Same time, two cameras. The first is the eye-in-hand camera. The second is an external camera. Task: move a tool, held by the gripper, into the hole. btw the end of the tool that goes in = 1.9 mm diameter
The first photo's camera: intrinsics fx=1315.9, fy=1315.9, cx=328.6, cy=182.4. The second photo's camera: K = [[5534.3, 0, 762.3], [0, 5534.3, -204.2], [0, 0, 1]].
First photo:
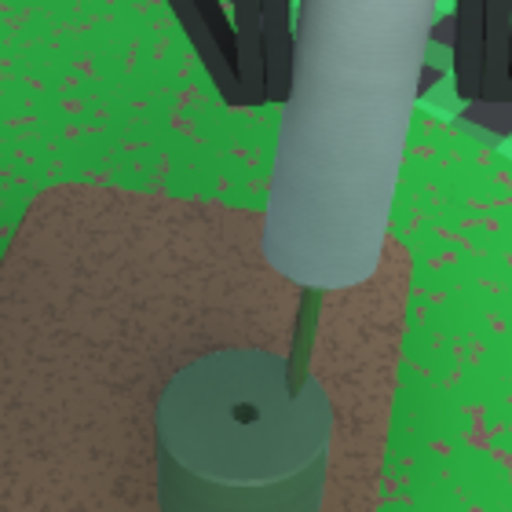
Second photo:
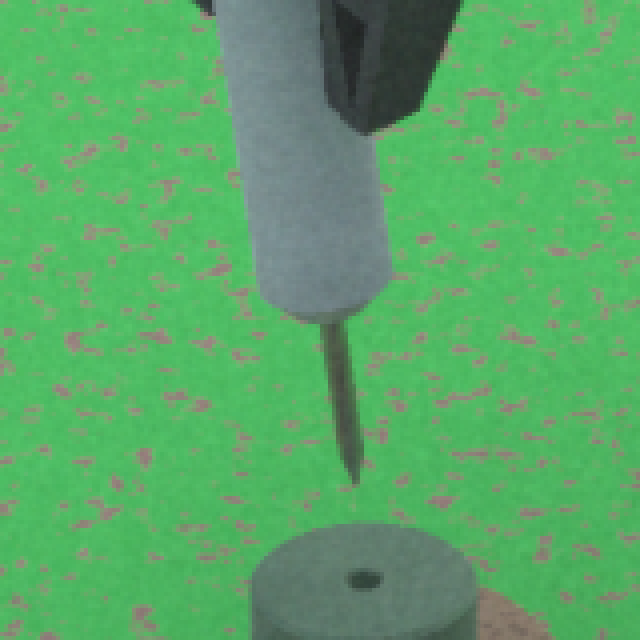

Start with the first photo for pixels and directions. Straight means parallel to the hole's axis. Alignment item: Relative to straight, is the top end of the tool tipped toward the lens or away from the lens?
The top end is tipped 6° away from the lens.
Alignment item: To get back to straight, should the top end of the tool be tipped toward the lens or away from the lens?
The top end should be tipped 6° toward the lens.
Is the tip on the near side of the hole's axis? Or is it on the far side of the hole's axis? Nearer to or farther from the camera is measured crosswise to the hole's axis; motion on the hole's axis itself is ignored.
near side
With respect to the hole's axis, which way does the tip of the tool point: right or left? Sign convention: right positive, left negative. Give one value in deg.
-4
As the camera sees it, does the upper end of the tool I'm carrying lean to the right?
Yes
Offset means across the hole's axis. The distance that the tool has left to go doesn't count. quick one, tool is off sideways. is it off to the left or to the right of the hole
to the right
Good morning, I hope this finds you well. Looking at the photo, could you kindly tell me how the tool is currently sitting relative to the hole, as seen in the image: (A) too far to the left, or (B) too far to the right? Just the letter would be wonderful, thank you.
B
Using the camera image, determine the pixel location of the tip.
(291, 400)
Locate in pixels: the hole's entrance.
(244, 411)
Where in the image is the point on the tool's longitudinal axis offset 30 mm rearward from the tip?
(347, 105)
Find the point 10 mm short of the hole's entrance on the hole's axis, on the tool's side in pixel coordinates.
(249, 334)
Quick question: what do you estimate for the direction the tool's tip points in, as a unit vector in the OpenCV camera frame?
[-0.15, 0.81, 0.56]
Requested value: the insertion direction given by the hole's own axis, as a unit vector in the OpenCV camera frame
[-0.08, 0.76, 0.64]
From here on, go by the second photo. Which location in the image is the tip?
(356, 485)
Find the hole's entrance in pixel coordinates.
(363, 579)
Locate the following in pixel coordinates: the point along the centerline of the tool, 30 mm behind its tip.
(299, 103)
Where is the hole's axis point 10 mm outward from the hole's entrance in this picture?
(363, 453)
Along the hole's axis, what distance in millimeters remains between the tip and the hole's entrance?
4.7 mm
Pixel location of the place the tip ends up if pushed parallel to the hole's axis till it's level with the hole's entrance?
(356, 544)
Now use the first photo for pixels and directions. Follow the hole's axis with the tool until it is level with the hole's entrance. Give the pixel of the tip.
(288, 435)
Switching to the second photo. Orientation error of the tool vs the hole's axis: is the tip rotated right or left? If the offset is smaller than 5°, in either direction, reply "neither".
right
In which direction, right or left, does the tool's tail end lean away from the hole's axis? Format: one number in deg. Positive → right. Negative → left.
-7
